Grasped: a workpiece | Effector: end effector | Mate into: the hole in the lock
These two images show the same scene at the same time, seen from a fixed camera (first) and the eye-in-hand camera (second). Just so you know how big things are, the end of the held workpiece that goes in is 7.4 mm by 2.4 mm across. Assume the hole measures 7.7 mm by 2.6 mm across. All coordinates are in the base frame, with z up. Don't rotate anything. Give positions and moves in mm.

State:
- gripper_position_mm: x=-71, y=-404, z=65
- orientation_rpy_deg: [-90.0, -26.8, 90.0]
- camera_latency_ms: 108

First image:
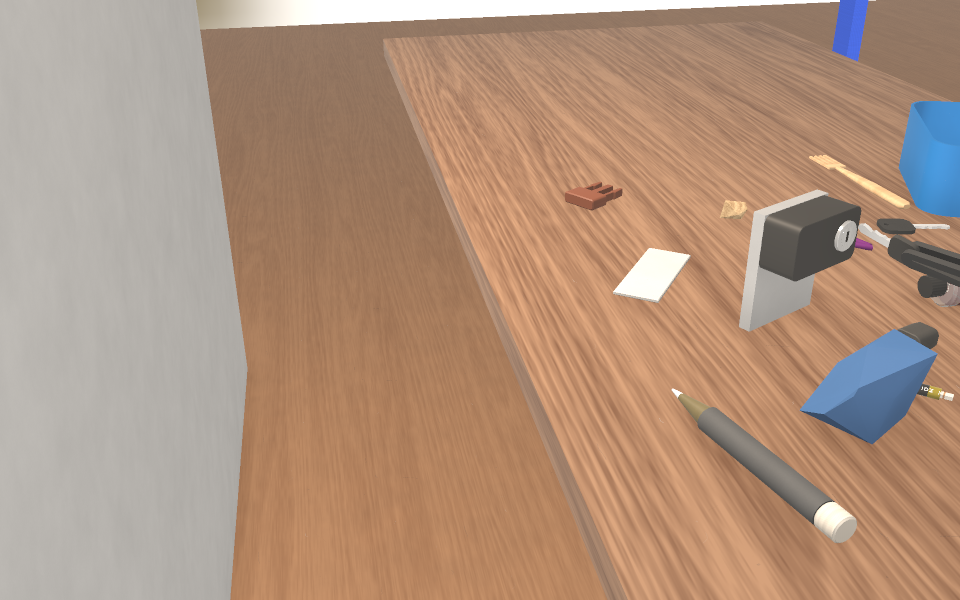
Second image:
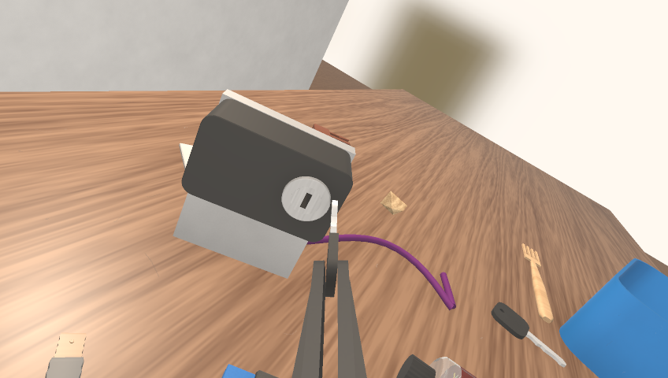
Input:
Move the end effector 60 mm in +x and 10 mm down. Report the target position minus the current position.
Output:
x=60, y=0, z=-10

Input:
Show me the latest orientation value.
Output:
[-90.0, -26.8, 90.0]
